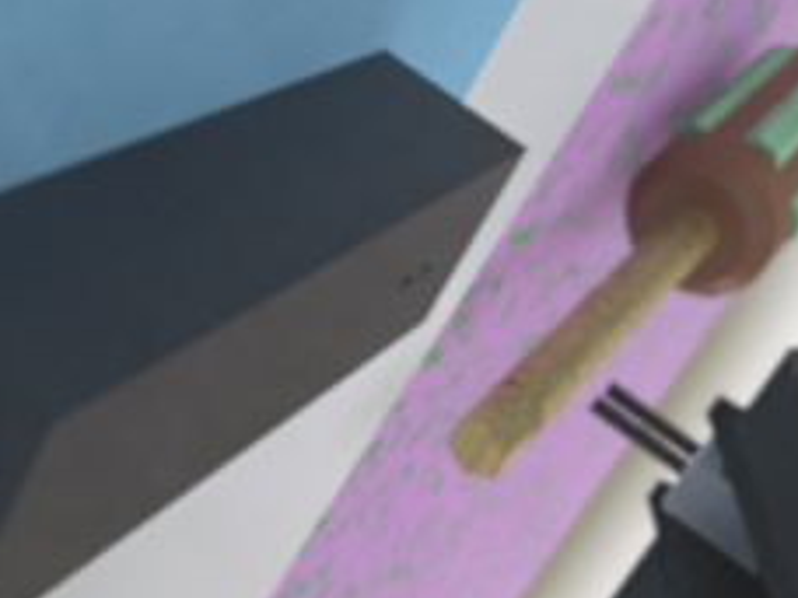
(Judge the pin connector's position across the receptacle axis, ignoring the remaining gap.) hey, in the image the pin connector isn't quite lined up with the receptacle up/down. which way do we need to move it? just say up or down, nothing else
down
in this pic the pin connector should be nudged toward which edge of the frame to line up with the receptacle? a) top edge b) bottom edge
b
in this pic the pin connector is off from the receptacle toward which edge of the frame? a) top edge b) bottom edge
a
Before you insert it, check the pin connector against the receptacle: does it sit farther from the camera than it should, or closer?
Farther
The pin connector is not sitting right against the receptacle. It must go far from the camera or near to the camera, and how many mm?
Near to the camera, by 2.6 mm.
